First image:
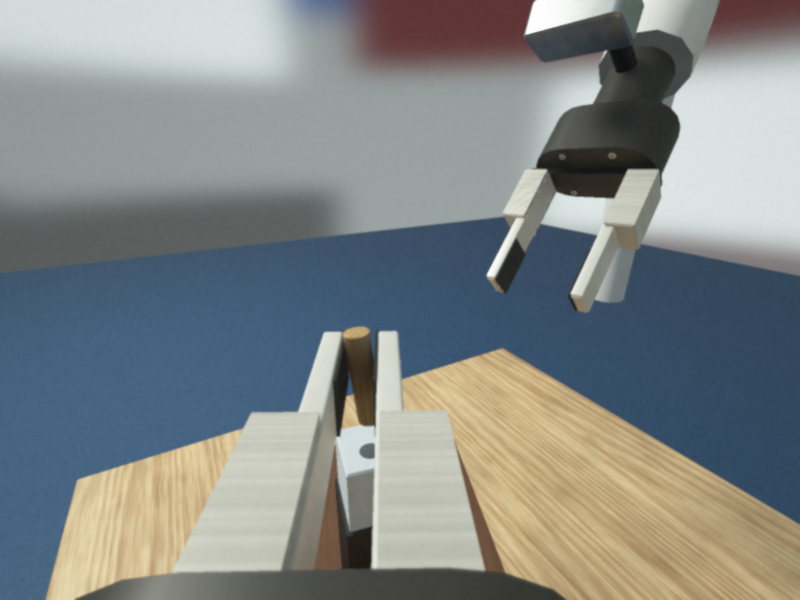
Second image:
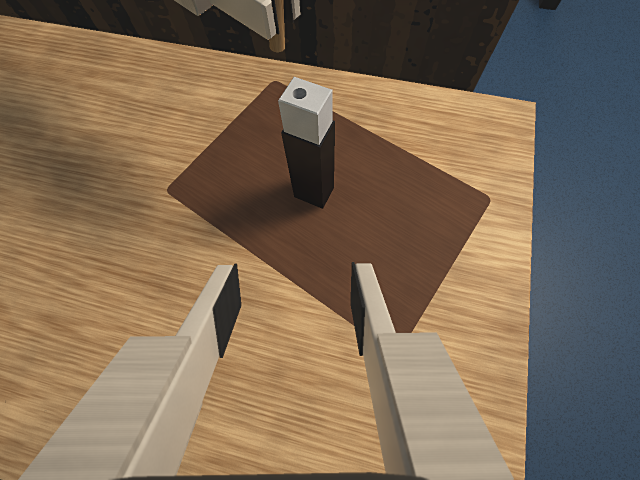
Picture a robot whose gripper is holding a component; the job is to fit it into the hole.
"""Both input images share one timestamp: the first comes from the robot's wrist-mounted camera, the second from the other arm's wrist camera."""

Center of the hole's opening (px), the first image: [370, 450]
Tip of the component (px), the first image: [370, 418]
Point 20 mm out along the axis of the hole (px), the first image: [369, 416]
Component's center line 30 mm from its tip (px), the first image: [359, 354]
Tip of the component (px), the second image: [277, 47]
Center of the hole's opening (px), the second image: [299, 93]
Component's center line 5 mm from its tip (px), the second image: [276, 39]
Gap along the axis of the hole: 30.9 mm
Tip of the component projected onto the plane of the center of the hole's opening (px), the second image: [283, 84]
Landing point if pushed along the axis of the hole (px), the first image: [371, 475]
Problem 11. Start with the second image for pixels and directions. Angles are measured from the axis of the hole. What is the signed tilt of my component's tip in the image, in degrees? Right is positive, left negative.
-5°
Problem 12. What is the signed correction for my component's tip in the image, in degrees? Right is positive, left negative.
5°
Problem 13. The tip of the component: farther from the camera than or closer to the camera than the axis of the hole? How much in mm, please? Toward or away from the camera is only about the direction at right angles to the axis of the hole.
Farther, 10.6 mm
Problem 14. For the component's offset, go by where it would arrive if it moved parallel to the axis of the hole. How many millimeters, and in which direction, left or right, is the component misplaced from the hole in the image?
10.8 mm, left
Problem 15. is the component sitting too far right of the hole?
no
